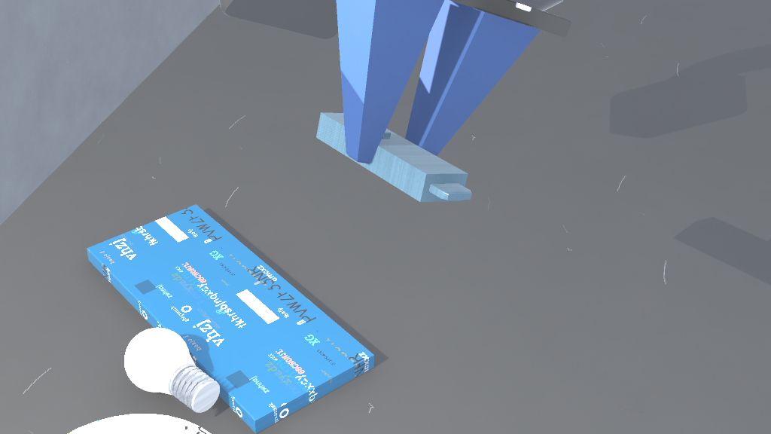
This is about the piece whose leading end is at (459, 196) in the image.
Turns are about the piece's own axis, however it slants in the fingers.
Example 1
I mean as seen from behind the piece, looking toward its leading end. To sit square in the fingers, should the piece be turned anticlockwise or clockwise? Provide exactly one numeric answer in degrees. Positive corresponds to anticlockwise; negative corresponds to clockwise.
+8
